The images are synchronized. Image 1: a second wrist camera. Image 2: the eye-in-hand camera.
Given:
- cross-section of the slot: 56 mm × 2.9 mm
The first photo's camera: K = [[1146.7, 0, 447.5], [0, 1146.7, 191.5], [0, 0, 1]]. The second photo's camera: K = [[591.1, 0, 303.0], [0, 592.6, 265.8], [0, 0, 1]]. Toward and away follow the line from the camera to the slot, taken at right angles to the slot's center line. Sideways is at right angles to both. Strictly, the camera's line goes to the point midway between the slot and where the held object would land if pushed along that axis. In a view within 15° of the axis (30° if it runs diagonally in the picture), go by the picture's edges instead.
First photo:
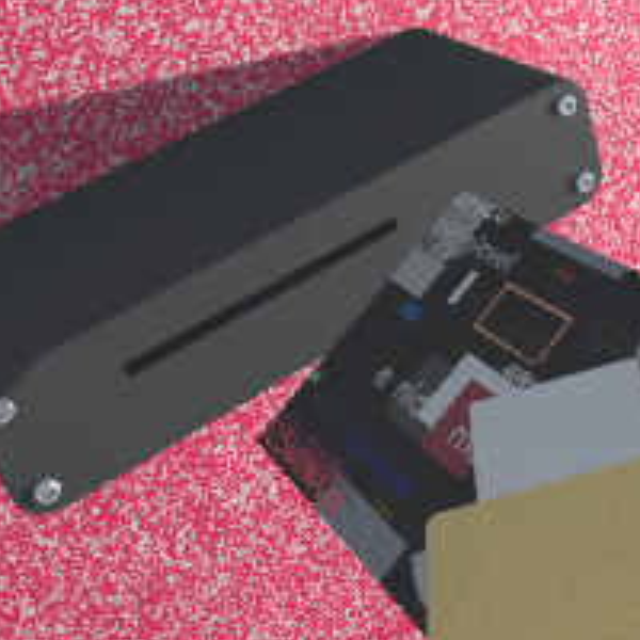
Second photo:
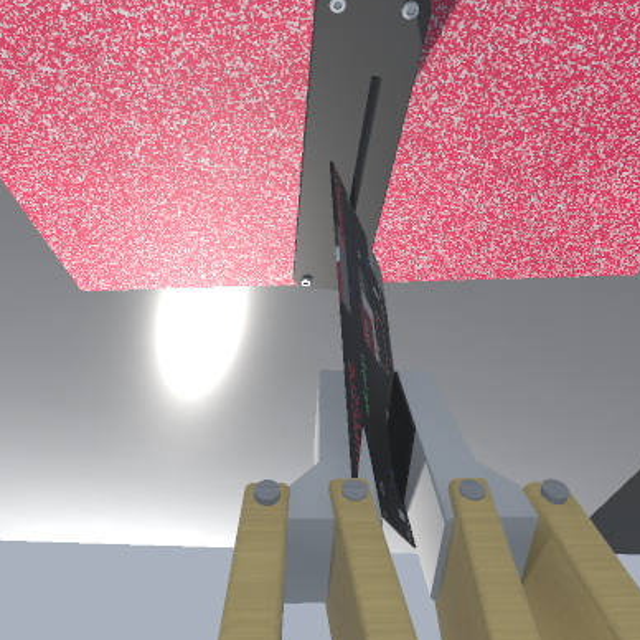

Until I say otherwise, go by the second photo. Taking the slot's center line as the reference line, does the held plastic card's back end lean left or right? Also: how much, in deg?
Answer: Right, 4°
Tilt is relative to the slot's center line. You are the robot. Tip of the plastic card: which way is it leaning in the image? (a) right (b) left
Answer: b
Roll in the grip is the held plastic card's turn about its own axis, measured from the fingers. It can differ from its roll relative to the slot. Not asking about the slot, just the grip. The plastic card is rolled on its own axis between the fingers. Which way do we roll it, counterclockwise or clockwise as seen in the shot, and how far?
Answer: Clockwise, 24°
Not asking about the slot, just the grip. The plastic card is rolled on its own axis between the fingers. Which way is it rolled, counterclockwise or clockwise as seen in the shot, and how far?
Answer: Counterclockwise, 24°
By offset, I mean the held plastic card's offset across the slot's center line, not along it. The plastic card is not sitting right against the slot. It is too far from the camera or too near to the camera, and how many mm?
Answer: Too far from the camera, by 8.8 mm.
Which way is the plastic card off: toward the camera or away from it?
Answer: Away from the camera, 8.8 mm.
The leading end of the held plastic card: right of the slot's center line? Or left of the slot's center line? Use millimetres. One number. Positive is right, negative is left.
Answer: -1.4
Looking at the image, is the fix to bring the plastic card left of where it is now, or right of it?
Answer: The fix is to bring it right.
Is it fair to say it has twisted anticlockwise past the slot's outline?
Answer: Yes
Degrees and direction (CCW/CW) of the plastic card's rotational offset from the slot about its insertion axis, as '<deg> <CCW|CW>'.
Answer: 24 CCW
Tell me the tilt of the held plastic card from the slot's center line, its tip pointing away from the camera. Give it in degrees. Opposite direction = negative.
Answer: -1
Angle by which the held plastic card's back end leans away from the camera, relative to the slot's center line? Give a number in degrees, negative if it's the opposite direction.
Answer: 1
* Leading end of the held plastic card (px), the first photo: (362, 313)
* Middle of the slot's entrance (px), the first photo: (267, 293)
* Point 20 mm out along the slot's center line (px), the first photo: (314, 337)
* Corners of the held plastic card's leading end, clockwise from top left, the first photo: (456, 196), (459, 199), (264, 435), (260, 432)
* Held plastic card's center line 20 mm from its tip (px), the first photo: (419, 355)
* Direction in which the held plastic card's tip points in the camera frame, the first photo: [-0.50, -0.23, 0.84]
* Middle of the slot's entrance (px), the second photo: (362, 153)
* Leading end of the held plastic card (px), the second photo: (358, 222)
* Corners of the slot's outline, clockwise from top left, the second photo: (371, 75), (382, 76), (355, 213), (346, 213)
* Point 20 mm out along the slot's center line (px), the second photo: (363, 199)
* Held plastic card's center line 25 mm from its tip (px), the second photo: (365, 290)
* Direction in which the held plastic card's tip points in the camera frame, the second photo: [-0.02, -0.80, 0.60]
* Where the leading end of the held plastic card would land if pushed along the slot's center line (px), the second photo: (358, 173)
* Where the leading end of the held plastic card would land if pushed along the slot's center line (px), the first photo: (310, 270)
